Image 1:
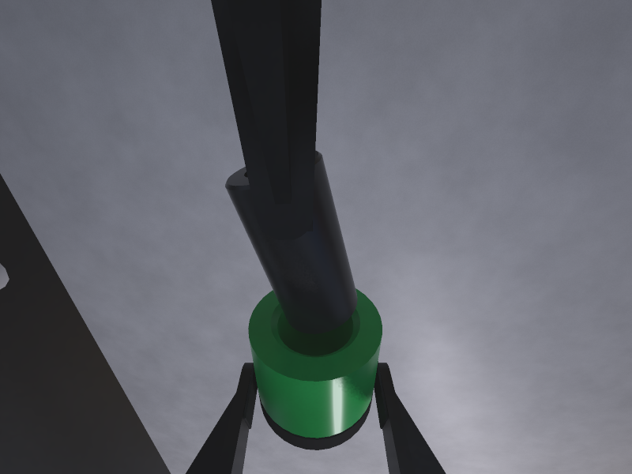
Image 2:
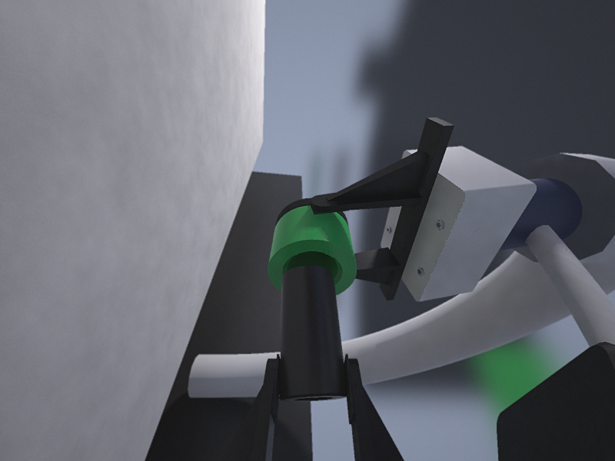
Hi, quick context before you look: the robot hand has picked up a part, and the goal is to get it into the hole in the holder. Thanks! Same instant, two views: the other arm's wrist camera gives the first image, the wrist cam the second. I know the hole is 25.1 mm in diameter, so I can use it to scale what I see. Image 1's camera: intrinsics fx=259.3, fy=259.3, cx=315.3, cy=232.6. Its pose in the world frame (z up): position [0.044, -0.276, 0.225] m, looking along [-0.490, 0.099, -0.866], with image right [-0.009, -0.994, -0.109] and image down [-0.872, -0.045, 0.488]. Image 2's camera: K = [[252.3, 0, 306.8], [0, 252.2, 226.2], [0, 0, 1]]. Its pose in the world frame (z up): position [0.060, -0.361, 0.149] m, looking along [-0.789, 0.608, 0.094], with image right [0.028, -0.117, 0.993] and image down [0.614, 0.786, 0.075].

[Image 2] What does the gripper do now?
Tilt the part's rear end 3° to the left and 15° nearer to the camera, pivoting on its tip. Move the part 2.2 mm to the right and 1.8 mm further from the camera. Then guide it straight in.
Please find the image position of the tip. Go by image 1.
(320, 302)
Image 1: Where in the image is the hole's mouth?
(315, 318)
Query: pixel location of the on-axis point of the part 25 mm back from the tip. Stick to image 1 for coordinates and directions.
(298, 239)
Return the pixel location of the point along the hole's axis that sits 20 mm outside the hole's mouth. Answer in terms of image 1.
(314, 267)
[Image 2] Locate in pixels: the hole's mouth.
(312, 273)
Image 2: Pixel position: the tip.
(307, 278)
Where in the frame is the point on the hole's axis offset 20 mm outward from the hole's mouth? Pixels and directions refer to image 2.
(312, 309)
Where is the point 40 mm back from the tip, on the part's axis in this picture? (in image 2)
(312, 377)
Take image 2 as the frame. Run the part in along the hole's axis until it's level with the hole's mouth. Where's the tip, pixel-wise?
(307, 270)
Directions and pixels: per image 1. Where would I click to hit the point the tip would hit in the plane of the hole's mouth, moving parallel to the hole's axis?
(320, 313)
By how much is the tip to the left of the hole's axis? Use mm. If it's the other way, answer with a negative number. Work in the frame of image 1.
-1.8
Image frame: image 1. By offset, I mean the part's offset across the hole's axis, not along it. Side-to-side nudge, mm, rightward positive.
-1.8 mm
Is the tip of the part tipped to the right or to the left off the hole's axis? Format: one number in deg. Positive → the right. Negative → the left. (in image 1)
15
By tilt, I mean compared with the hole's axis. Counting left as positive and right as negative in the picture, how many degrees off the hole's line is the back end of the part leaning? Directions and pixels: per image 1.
15°
